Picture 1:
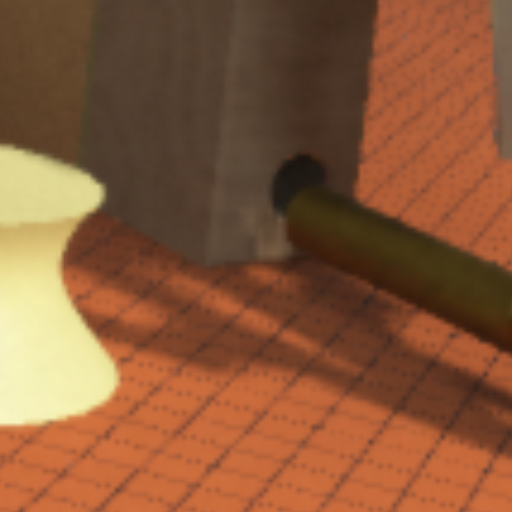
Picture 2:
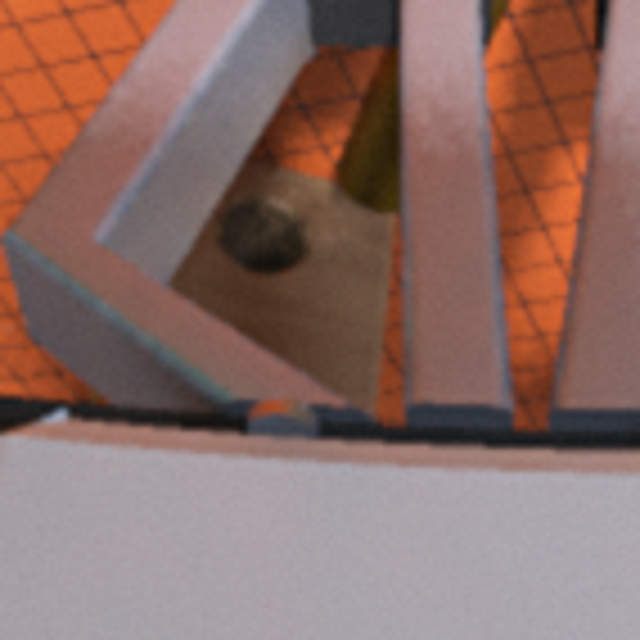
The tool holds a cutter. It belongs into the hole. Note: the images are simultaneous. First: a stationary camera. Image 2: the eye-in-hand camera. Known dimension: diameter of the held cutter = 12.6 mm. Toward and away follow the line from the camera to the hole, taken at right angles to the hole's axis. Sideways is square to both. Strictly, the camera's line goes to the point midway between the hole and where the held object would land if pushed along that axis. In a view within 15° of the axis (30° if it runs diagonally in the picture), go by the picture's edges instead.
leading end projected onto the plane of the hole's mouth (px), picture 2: x=344, y=258
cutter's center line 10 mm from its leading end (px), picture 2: x=396, y=138
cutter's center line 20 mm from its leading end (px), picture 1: x=378, y=249
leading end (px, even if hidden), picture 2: x=376, y=184
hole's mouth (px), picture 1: x=301, y=188
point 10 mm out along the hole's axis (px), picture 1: x=334, y=203
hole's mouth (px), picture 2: x=262, y=233
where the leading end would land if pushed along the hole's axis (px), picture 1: x=250, y=188
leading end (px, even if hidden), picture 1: x=307, y=215
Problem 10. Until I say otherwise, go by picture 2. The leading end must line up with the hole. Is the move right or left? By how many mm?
12.4 mm left
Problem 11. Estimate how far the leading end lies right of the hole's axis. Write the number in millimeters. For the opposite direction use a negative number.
12.4
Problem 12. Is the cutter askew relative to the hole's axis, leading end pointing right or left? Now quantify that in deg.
0.1 degrees left
